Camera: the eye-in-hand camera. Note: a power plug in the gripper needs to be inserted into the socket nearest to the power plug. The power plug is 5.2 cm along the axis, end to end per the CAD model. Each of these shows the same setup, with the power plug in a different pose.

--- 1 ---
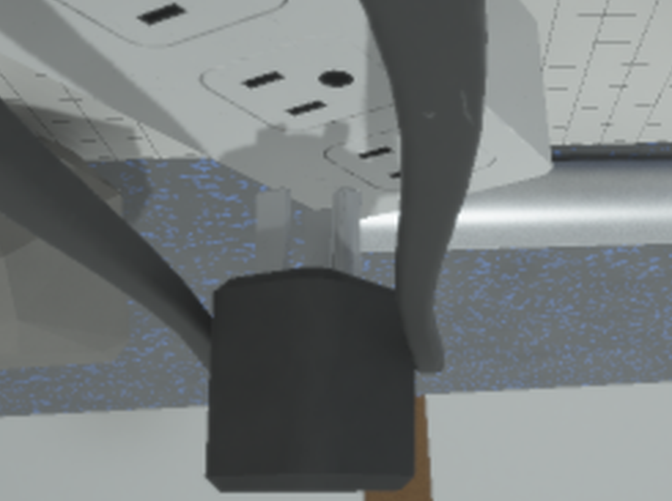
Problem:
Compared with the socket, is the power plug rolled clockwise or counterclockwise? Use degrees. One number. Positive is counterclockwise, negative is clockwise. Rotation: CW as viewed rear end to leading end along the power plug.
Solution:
4
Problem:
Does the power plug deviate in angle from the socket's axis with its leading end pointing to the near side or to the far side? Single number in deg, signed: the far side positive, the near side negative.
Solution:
-4
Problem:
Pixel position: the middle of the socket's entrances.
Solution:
(308, 87)
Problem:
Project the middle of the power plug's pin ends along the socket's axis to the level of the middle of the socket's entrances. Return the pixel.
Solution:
(316, 92)

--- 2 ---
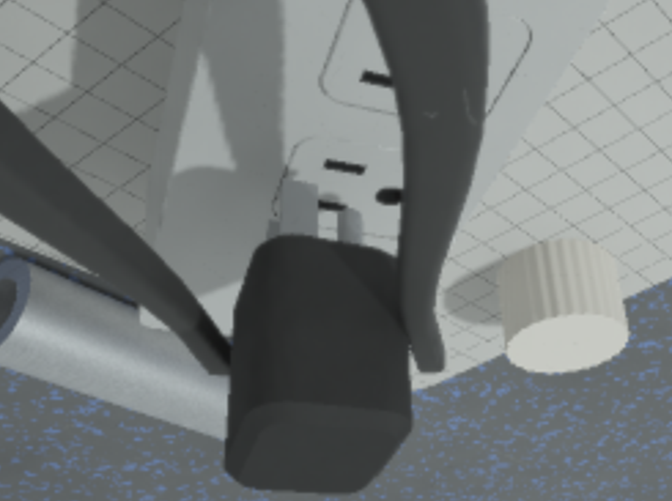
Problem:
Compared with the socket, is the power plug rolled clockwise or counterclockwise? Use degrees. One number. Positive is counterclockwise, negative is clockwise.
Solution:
0
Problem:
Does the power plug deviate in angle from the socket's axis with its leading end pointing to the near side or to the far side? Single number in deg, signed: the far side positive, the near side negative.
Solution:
2
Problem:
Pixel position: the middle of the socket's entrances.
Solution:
(361, 191)
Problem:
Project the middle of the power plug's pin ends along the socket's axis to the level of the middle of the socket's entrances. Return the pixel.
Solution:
(318, 186)

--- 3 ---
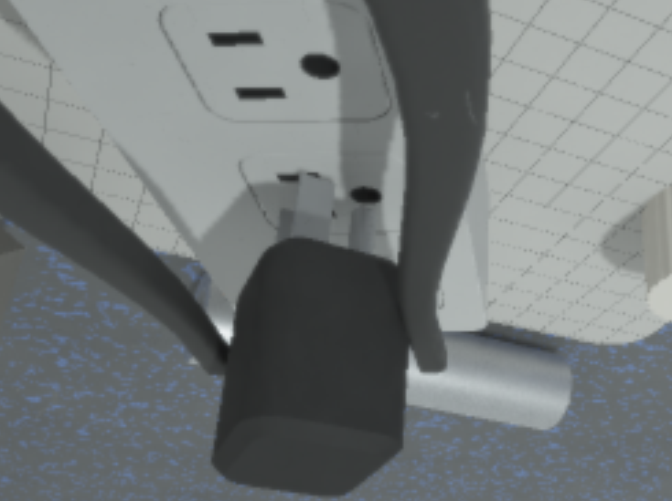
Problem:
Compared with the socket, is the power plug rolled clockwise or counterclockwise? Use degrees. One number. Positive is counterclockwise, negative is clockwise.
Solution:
-30
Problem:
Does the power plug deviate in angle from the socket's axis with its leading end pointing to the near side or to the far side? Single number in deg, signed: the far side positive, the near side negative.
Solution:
2
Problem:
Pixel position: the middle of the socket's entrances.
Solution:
(334, 196)
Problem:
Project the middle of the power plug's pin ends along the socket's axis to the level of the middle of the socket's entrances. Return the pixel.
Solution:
(334, 196)

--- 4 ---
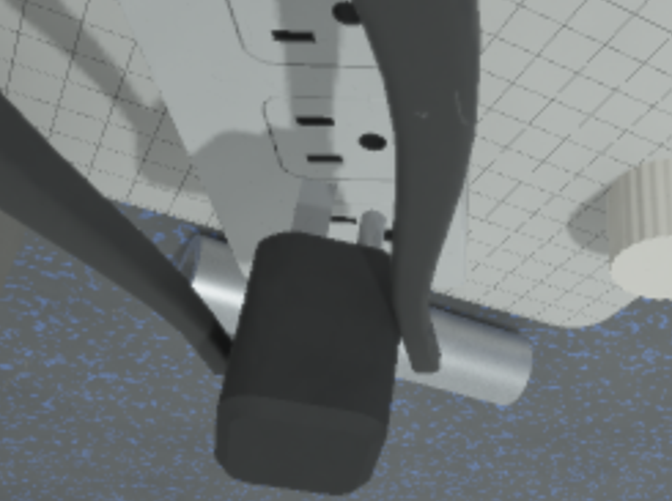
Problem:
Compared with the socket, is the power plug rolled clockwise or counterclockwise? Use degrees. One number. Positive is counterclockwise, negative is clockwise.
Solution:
-14
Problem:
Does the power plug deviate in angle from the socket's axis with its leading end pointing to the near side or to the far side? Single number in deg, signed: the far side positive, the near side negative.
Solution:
5
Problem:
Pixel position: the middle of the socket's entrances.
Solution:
(344, 141)
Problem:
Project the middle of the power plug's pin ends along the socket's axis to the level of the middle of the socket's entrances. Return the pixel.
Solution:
(354, 107)

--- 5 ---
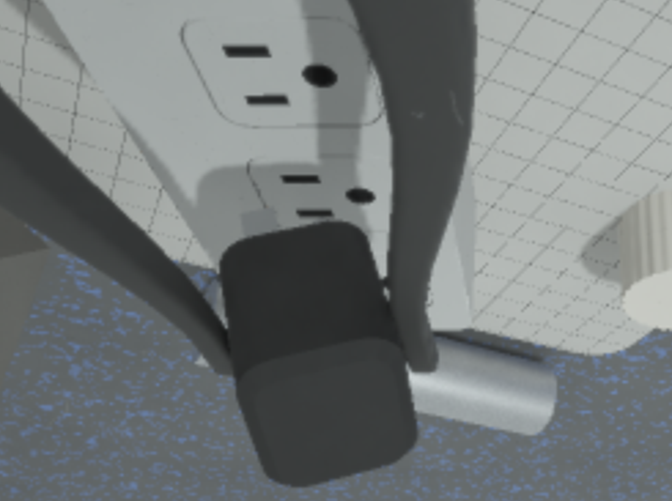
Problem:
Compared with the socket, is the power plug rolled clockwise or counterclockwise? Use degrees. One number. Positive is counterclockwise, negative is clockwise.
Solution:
-3
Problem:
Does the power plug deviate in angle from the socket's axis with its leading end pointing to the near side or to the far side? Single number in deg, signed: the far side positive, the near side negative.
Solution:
23
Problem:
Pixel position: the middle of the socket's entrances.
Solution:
(332, 196)
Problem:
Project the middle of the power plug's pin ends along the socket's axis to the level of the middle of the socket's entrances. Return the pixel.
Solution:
(299, 174)

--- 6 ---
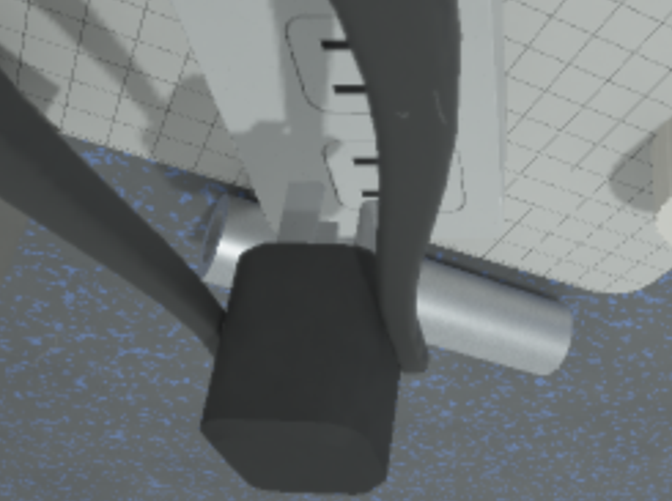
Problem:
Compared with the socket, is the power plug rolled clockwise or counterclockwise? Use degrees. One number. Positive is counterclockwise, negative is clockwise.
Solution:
2
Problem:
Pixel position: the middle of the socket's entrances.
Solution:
(373, 68)
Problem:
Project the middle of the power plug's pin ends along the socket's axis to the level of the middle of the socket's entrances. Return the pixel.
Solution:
(357, 82)

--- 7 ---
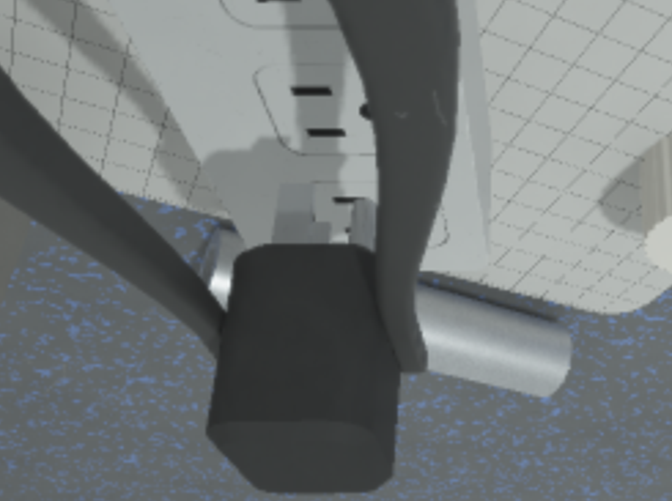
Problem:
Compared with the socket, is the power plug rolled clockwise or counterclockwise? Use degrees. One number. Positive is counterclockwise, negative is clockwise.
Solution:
0
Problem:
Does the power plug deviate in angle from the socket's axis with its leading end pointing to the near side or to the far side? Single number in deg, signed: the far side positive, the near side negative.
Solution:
0
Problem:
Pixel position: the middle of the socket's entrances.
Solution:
(344, 112)
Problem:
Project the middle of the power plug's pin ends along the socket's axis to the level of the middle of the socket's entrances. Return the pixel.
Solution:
(344, 112)
